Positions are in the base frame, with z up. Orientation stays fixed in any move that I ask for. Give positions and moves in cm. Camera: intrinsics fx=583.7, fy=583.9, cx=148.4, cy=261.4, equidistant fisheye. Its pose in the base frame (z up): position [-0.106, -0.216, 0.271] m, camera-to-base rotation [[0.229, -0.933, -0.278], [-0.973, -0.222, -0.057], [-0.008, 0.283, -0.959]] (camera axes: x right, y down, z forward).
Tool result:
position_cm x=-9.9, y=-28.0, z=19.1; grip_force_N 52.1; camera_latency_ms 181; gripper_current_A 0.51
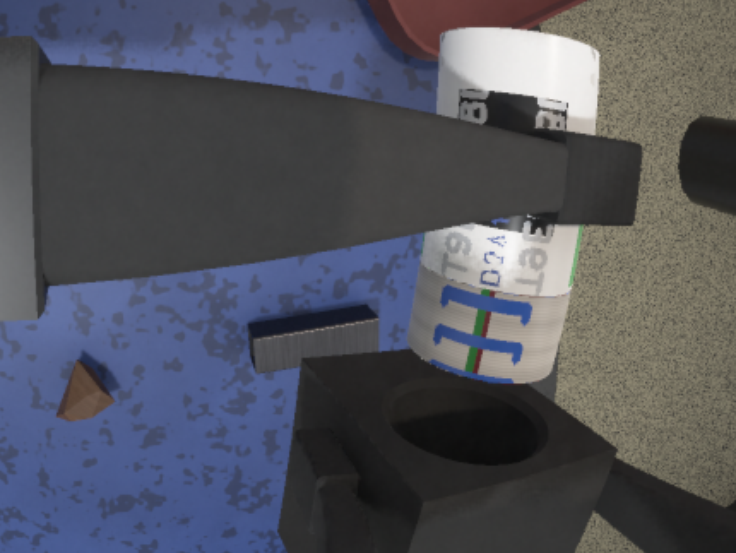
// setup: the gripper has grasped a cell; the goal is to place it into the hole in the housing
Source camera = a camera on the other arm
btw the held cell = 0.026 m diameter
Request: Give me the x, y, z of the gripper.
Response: x=-9.9, y=-28.0, z=19.1
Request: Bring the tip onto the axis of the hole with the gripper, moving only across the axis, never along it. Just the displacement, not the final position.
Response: x=0.0, y=0.0, z=0.0
